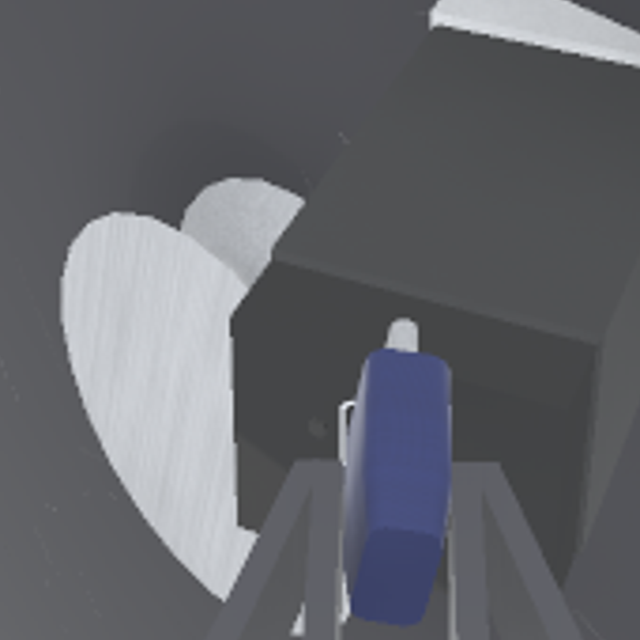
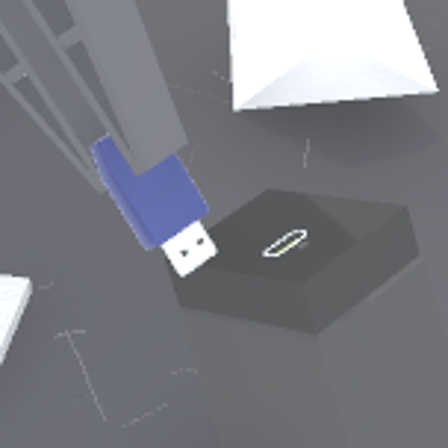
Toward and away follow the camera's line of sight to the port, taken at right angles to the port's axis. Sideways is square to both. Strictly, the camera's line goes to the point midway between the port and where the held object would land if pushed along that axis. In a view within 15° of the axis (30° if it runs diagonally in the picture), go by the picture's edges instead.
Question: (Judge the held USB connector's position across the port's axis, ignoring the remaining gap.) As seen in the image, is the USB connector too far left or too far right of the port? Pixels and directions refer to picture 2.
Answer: Too far left
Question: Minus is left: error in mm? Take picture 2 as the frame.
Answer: -16 mm
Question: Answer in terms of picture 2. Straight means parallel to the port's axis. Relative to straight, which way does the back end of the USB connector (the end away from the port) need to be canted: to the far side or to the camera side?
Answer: Camera side
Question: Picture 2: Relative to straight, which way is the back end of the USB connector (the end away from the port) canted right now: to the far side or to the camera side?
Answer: Far side
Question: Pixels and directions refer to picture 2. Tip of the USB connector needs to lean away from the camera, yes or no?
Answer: Yes
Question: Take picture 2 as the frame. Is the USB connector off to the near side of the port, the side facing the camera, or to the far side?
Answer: near
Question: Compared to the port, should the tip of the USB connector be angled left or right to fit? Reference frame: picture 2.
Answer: Left.
